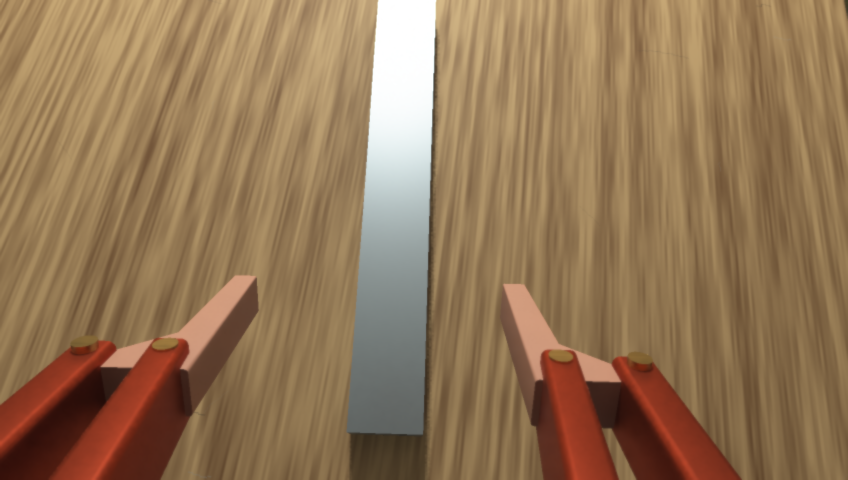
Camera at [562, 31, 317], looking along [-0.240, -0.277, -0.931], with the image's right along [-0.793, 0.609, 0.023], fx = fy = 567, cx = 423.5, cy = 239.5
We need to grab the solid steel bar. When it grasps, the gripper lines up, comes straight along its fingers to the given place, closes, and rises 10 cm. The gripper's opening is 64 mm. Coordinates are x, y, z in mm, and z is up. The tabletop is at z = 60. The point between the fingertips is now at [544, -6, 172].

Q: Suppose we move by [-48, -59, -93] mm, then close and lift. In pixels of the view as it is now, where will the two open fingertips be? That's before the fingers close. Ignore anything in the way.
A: [328, 191] and [466, 195]

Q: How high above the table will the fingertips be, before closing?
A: 19 mm

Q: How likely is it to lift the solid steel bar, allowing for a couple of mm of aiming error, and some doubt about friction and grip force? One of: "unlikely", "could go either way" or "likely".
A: could go either way

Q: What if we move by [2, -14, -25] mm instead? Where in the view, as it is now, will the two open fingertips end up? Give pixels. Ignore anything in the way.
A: [246, 285] and [454, 291]

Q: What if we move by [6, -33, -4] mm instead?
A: [183, 220] and [409, 227]
